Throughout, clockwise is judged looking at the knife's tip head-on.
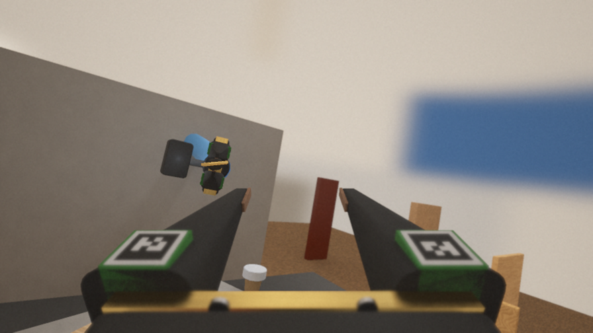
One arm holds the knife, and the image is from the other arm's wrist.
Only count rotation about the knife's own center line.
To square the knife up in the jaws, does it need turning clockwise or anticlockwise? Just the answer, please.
Clockwise
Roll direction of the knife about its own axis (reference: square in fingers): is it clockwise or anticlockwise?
Anticlockwise
